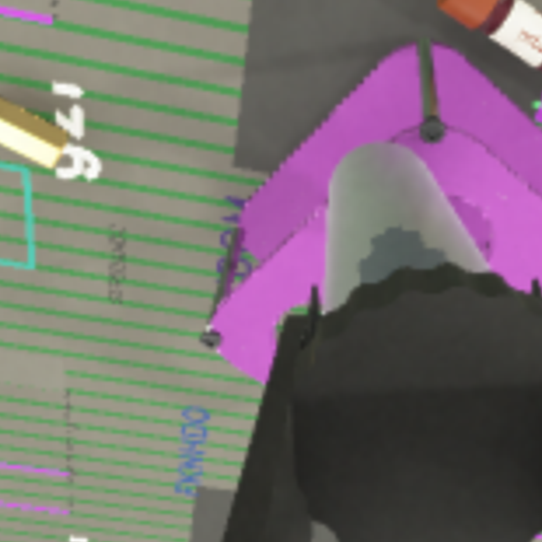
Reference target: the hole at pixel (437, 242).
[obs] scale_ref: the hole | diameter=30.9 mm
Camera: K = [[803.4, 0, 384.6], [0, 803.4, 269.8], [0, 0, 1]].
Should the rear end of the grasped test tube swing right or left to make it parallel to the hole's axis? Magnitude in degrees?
left, 4 deg
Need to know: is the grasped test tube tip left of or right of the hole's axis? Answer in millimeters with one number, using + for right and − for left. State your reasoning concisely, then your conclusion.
Tip at [381, 193], hole at [437, 242]
Gap along the axis ≈ 5.8 mm
Pushed straight in, it lands at [381, 182]
Its miss has a component of 53.3 px left
Scale that way ≈ 3.55 px/mm
Offset = 53.3 / 3.55 = 15.0 mm
So: -15.0
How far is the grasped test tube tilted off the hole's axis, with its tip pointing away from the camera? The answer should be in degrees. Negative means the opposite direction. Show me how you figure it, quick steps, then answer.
If it were straight, the grasped test tube would be seen about 31° from end-on
It's seen about 12° from end-on
Its rear end leans 31 - 12 = 19° closer to the camera, so its tip points farther from the camera
So: +19
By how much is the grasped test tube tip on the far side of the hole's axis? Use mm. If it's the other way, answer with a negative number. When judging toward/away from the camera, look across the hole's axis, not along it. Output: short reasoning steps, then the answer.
Tip at [381, 193], hole at [437, 242]
Gap along the axis ≈ 5.8 mm
Pushed straight in, it lands at [381, 182]
Its miss has a component of 62.7 px closer to the camera
Scale that way ≈ 2.99 px/mm
Offset = 62.7 / 2.99 = 21.0 mm
So: -21.0
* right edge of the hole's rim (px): [490, 240]
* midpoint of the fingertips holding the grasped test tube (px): [426, 348]
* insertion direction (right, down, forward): [0.00, -0.60, 0.80]
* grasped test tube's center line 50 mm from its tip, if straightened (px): [380, 312]
